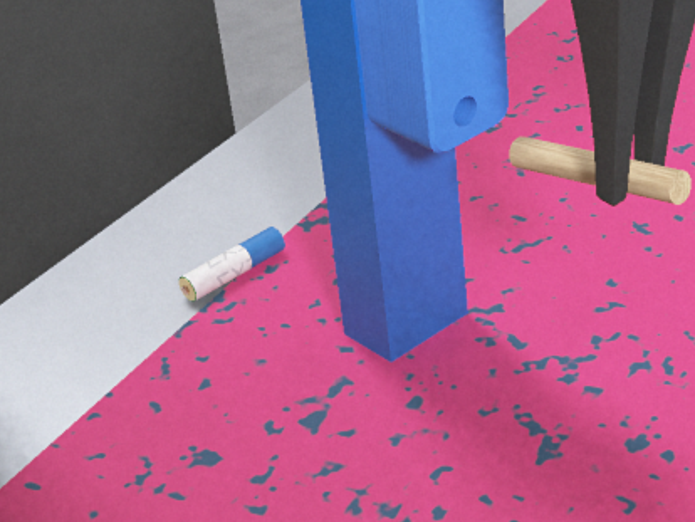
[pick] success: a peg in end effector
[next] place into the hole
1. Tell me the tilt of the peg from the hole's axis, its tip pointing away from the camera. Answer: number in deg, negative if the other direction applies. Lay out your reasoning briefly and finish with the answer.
If it were straight, the peg would be seen about 52° from end-on
It's seen about 47° from end-on
Its tail end leans 52 - 47 = 5° nearer to the camera, so its tip points further from the camera
So: 5
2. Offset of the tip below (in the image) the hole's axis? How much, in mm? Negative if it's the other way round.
4.5
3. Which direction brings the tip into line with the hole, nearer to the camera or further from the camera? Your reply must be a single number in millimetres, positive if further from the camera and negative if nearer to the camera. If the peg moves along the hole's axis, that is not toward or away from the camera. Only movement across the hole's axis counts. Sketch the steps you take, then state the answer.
Tip at [520, 152], hole at [465, 111]
Gap along the axis ≈ 28.8 mm
Pushed straight in, it lands at [453, 122]
Its miss has a component of 6.0 px nearer to the camera
Scale that way ≈ 2.07 px/mm
Offset = 6.0 / 2.07 = 2.9 mm
So: 2.9
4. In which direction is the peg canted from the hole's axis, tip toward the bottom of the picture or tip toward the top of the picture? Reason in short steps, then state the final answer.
Tip at [520, 152]
50 mm back along its center line: [647, 180]
If it were straight, that would be at [647, 209]
The difference has a component of 26.9 px toward the top of the picture
At about 3.54 px/mm, that's 26.9 / 3.54 = 7.6 mm
Its tail end leans asin(7.6 / 50) = 9° that way, so its tip points toward the bottom of the picture
So: down
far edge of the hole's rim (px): [474, 115]
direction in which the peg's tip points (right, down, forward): [-0.73, -0.19, 0.66]
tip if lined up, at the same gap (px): [531, 141]
